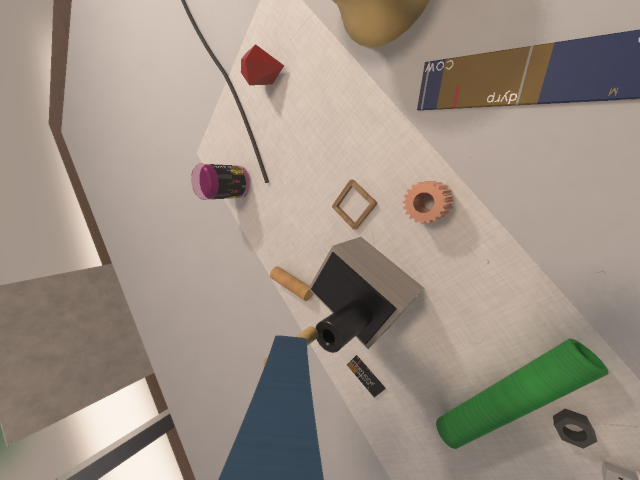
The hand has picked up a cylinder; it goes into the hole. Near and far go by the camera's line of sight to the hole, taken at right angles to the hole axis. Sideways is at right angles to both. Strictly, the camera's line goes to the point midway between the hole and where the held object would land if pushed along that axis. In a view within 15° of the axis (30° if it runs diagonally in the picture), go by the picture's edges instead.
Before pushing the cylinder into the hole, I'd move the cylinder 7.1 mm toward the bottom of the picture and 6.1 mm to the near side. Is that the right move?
No. Tilt the cylinder's back end 2 degrees toward the top of the picture and 4 degrees to the far side, pivoting on its tip. Then make that move, and slide it straight in.
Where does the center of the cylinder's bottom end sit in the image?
(312, 332)
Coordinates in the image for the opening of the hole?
(327, 337)
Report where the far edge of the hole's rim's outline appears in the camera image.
(323, 340)
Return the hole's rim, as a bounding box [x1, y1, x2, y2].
[321, 330, 333, 344]
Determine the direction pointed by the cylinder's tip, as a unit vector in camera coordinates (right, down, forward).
[0.55, -0.17, 0.81]
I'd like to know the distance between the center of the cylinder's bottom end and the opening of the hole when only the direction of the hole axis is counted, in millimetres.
2.4
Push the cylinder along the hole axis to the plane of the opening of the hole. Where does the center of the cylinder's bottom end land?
(315, 331)
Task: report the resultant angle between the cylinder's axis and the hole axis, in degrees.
4
